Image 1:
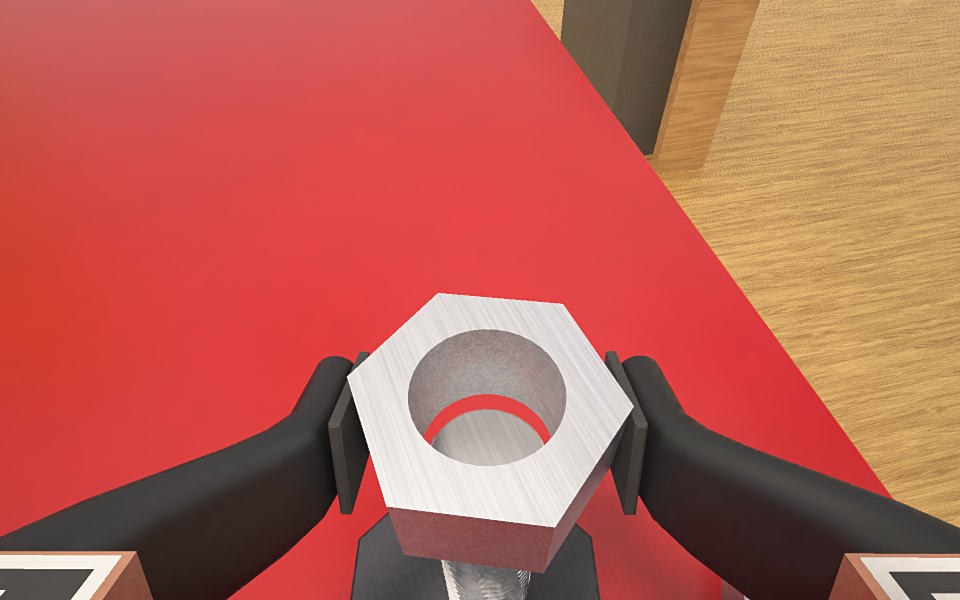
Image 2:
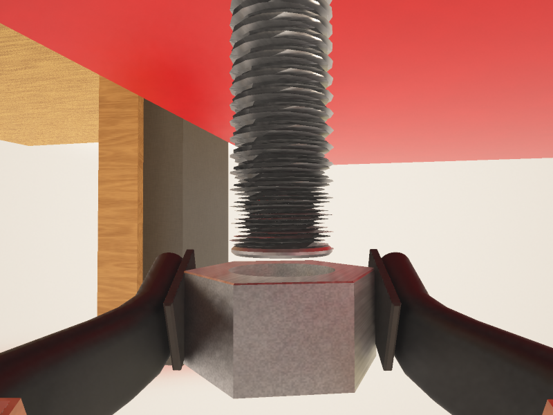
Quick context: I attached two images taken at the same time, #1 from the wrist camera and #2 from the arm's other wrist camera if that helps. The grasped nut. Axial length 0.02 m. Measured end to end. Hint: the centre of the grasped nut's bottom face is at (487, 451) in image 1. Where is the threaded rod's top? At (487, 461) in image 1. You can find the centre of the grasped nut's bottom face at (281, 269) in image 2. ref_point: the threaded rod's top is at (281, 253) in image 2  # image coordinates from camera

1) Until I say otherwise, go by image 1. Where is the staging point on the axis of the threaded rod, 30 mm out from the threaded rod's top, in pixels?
(487, 369)
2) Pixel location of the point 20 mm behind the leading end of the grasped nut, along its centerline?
(487, 392)
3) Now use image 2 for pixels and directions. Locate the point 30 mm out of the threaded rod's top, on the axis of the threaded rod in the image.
(282, 386)
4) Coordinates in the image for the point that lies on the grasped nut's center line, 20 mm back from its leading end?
(282, 357)
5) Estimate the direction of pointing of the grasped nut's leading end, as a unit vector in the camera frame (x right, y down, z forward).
[0.00, -1.00, 0.03]
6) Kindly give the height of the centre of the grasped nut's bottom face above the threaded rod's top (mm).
3.5 mm
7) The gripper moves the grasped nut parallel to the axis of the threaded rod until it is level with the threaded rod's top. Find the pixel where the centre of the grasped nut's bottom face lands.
(281, 253)
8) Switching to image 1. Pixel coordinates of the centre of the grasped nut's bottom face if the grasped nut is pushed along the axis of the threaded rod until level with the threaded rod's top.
(487, 460)
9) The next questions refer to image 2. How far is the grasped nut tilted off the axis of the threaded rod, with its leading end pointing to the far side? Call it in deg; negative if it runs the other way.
0.0
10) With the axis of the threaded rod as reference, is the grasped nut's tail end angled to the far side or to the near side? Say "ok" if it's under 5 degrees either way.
ok
